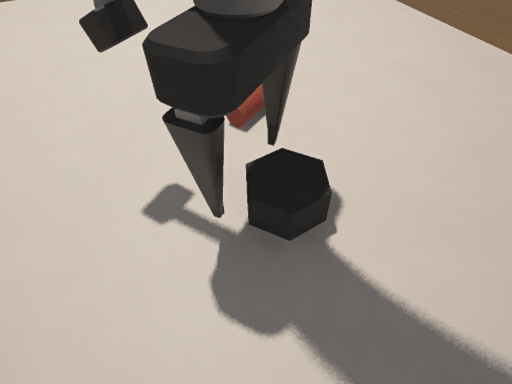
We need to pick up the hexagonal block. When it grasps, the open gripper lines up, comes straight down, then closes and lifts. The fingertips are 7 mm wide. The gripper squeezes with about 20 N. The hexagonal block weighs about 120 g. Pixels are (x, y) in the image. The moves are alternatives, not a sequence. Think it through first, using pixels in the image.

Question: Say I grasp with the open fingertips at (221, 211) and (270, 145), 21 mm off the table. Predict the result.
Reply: Way in: clear.
The fingers overlap it by 13 mm from their tips.
They only catch its edge, so the first finger pushes it aside.
Answer: A finger catches its edge, and pushes it aside.

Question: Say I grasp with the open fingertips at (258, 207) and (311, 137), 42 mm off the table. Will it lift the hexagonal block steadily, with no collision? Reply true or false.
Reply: Way in: clear.
Between the pads: nothing. They close 8 mm short of it.
Answer: false
